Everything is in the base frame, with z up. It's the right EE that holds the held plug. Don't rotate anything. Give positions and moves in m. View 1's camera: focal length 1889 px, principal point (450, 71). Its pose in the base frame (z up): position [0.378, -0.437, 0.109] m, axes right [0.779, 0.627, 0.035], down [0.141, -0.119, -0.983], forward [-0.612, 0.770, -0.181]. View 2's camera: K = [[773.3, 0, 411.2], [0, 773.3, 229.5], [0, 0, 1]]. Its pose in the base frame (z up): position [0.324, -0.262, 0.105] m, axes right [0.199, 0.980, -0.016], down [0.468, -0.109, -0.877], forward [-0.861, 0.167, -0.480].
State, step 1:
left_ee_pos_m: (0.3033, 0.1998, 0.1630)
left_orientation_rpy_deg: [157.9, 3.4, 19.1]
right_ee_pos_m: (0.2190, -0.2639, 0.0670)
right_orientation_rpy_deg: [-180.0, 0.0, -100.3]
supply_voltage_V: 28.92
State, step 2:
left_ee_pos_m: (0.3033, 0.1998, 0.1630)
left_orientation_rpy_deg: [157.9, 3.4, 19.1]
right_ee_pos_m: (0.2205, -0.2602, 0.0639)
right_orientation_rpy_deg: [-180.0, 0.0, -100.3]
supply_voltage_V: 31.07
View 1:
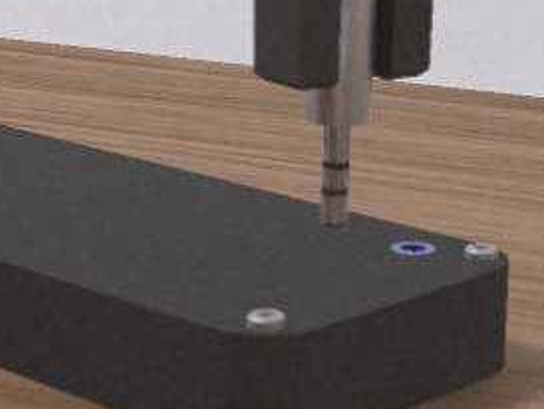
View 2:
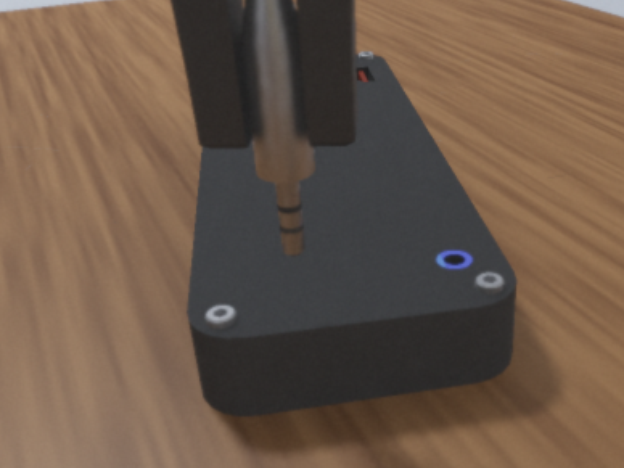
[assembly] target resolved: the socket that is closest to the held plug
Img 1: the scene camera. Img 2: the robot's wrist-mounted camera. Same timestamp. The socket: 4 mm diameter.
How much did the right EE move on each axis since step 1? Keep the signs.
(0.0015, 0.0037, -0.0031)
